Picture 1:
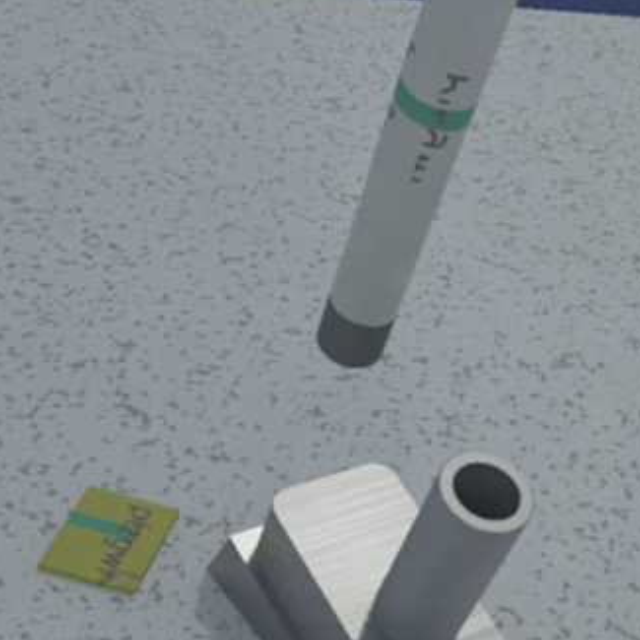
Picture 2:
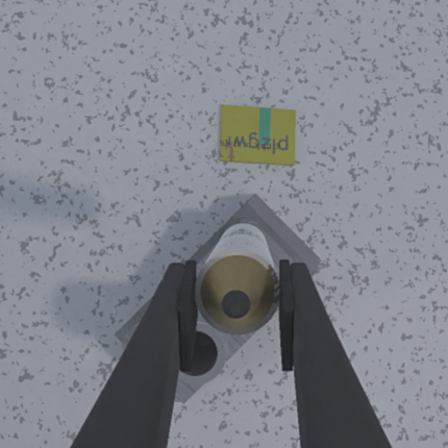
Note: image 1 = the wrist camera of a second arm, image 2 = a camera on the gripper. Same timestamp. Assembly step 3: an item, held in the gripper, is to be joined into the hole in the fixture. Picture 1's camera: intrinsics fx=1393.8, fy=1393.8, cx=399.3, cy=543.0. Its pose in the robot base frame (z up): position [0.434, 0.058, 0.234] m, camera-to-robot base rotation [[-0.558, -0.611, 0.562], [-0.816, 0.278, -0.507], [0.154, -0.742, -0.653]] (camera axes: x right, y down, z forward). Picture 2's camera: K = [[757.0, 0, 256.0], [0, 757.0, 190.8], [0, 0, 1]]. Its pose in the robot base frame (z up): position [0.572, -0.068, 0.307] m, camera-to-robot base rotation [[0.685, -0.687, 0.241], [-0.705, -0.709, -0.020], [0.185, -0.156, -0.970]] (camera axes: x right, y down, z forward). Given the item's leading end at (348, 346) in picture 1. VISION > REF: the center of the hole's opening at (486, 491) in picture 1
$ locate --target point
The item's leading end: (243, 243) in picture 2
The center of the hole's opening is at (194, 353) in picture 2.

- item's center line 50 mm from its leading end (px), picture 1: (421, 138)
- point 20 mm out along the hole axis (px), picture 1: (524, 425)
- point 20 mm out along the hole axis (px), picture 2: (189, 370)
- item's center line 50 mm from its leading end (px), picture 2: (241, 258)
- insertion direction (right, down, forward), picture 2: [-0.01, -0.02, 1.00]
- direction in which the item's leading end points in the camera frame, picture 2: [-0.01, 0.00, 1.00]
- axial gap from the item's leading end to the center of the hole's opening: 7.9 mm
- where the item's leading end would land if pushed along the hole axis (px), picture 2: (243, 241)
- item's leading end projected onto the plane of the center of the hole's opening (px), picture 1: (338, 373)
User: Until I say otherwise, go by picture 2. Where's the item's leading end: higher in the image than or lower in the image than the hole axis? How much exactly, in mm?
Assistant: higher, 34.6 mm
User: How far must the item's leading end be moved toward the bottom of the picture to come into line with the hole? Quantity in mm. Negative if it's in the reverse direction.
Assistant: 34.6
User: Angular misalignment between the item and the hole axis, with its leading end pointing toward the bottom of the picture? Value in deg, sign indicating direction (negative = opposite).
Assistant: 1
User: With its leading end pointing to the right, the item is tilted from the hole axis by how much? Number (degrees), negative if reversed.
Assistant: 0
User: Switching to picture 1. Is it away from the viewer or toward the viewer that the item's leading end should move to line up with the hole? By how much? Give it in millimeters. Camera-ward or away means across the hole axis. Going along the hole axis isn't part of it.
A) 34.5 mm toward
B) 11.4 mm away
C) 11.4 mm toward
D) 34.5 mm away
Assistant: C
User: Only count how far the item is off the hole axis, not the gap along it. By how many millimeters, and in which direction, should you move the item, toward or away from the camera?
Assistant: 11.4 mm toward the camera
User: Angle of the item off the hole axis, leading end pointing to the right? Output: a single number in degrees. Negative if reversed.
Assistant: 1
